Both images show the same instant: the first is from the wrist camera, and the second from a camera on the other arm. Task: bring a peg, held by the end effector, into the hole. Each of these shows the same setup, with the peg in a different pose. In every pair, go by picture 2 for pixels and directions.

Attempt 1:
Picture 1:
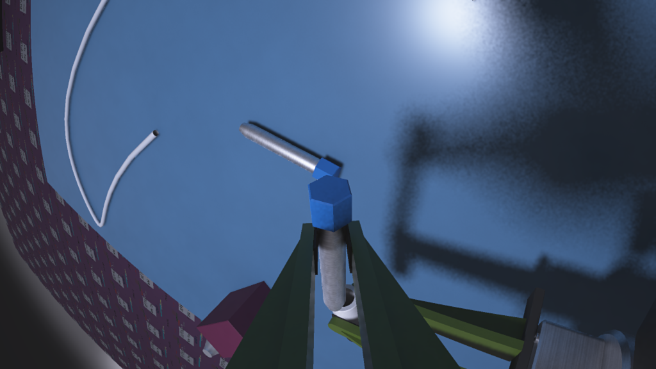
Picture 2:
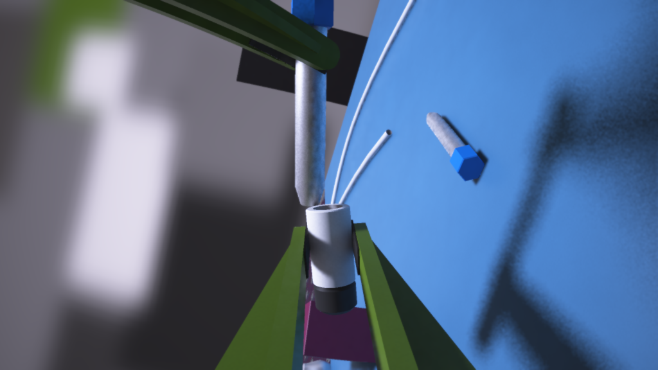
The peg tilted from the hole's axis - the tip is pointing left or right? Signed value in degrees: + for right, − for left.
-5
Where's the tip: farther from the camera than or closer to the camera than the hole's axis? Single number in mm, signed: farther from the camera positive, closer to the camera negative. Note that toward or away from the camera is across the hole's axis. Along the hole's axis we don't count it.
1.2
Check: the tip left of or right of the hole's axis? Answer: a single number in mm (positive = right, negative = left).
-6.4
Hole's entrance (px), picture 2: [327, 207]
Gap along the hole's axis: 1.9 mm

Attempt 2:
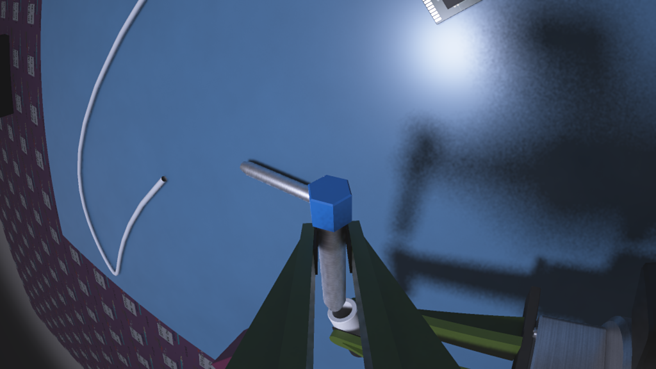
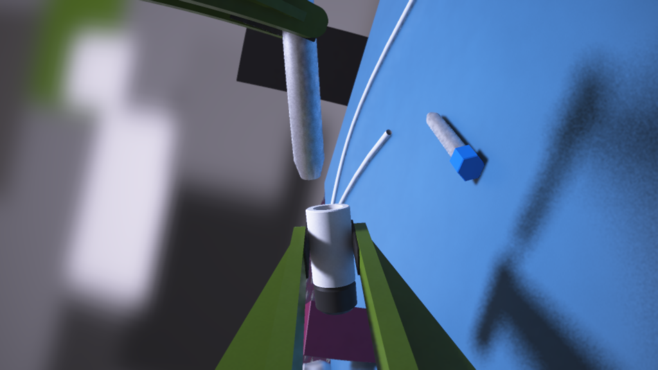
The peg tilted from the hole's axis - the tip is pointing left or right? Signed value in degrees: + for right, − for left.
-1
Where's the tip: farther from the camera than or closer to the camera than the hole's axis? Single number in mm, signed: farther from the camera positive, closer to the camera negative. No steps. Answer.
-2.8
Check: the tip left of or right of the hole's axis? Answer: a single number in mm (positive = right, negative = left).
-5.2
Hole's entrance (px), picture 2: [327, 207]
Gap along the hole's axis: 12.2 mm

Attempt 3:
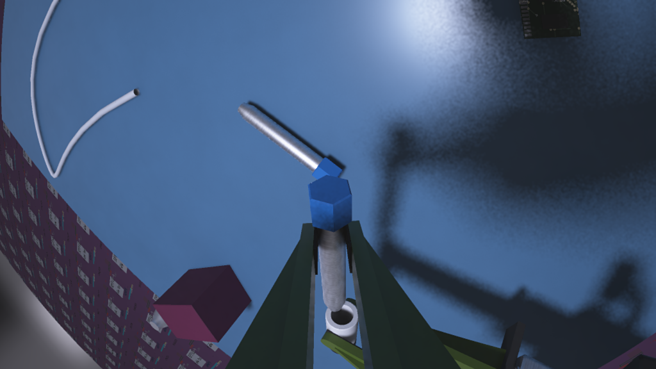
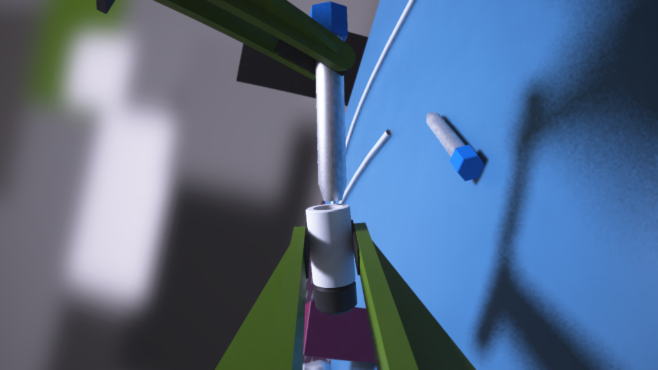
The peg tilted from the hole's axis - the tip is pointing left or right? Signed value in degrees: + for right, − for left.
-4
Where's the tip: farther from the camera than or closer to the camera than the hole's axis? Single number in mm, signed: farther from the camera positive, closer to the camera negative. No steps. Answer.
5.1
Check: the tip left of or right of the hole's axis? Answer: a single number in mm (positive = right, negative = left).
2.1
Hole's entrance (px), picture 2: [327, 207]
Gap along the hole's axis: 1.7 mm

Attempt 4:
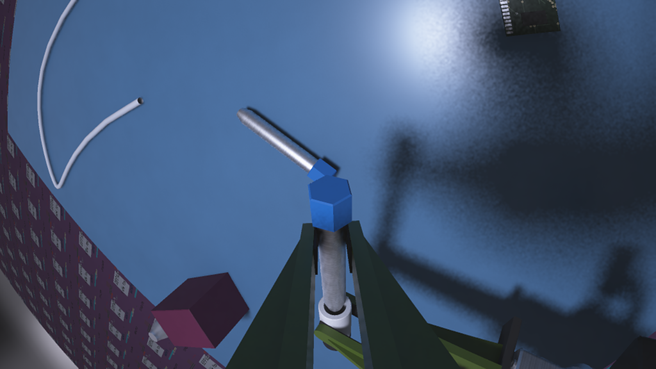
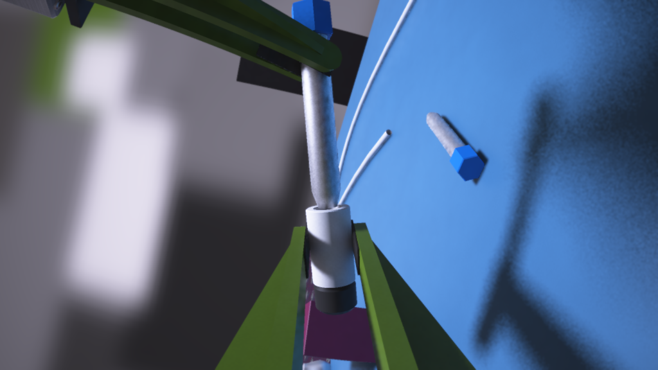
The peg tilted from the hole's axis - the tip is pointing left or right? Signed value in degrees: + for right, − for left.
0
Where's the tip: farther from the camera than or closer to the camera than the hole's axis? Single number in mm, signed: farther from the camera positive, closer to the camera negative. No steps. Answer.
0.0
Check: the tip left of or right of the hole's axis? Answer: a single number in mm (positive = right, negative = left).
0.0
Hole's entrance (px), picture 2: [327, 207]
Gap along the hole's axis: 0.1 mm
